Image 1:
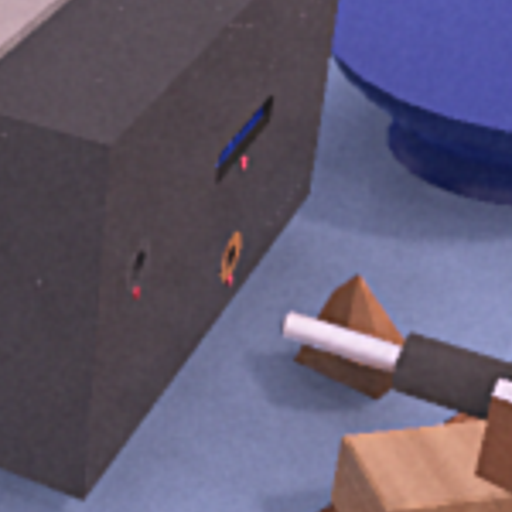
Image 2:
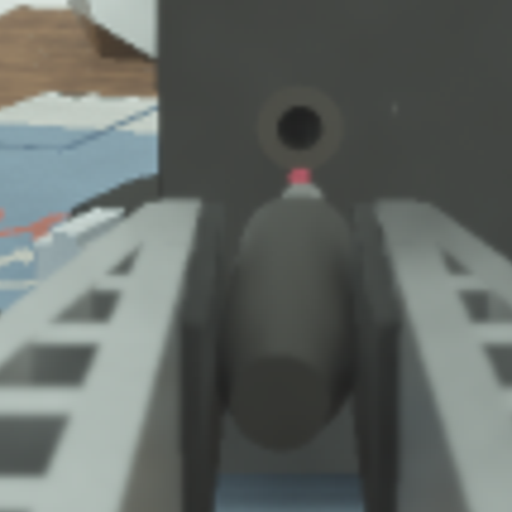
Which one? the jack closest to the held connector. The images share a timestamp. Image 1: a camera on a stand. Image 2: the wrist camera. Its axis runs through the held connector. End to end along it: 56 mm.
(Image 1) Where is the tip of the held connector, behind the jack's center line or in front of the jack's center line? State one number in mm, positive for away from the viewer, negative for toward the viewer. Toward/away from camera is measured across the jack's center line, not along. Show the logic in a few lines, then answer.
Leading end at (284, 323), jack at (137, 265)
Gap along the axis ≈ 24.1 mm
Pushed straight in, it lands at (137, 275)
Its miss has a component of 2.4 px away from the viewer
Scale that way ≈ 1.93 px/mm
Offset = 2.4 / 1.93 = 1.2 mm
Answer: 1.2
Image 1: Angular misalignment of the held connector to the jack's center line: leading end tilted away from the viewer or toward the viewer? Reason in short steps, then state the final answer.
If it were straight, the held connector would be seen about 78° from end-on
It's seen about 75° from end-on
Its rear end leans 78 - 75 = 3° toward the viewer, so its leading end points away from the viewer
Answer: away
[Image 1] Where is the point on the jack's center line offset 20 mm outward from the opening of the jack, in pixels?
(260, 304)
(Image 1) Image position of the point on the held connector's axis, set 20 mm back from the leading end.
(416, 365)
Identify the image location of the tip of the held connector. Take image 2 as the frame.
(302, 203)
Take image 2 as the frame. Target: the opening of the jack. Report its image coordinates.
(299, 128)
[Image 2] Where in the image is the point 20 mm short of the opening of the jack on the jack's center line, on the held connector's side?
(302, 171)
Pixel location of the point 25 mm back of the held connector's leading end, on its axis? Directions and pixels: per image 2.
(294, 271)
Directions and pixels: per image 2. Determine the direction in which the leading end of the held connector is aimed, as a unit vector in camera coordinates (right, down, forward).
[0.04, -0.20, 0.98]
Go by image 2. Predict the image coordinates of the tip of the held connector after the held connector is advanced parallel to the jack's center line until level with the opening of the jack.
(300, 147)
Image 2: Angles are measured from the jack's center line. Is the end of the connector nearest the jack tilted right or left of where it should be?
right
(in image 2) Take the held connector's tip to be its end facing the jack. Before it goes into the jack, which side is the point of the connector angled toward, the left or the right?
It's angled toward the right.
